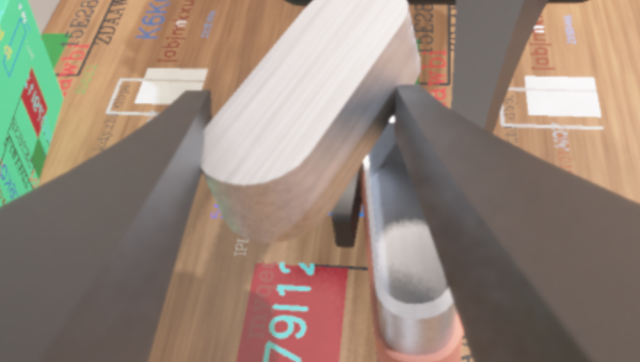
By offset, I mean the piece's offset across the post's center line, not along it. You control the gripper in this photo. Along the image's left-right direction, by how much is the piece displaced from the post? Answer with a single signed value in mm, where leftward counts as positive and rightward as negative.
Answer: +13.5 mm
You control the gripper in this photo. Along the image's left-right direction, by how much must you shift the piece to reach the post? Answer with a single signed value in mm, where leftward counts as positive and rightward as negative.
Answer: -13.5 mm
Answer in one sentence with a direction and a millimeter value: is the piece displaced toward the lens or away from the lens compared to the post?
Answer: It is displaced 3.8 mm away from the lens.
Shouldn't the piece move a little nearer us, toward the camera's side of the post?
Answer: Yes
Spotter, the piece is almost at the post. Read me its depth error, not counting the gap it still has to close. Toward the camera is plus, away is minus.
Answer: -3.8 mm
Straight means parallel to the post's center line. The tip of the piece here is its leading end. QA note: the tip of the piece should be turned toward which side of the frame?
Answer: Left
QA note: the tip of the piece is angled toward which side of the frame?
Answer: Right
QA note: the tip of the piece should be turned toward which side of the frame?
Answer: Left
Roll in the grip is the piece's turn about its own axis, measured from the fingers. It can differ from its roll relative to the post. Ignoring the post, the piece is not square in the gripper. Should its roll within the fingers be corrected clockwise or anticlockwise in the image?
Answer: Anticlockwise
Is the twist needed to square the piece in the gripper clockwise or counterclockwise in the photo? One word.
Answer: counterclockwise
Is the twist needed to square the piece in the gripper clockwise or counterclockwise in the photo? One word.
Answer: counterclockwise
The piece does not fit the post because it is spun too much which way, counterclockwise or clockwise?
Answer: clockwise
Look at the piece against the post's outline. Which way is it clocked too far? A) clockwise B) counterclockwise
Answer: A
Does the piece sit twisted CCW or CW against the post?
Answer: It sits twisted 31° CW.
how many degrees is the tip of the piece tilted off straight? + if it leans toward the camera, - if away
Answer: +11°
